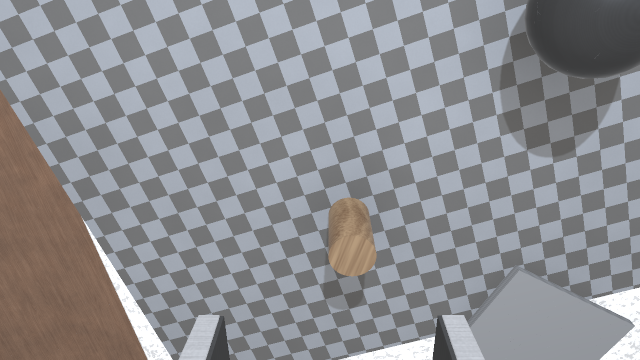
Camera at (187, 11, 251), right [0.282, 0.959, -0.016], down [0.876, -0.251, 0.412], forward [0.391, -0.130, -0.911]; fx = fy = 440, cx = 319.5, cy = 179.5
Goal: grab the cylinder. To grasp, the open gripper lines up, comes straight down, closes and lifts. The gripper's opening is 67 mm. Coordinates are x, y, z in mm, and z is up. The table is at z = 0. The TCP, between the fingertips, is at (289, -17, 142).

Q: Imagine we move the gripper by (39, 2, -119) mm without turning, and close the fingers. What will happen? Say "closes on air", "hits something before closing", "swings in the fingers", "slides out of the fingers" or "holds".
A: holds
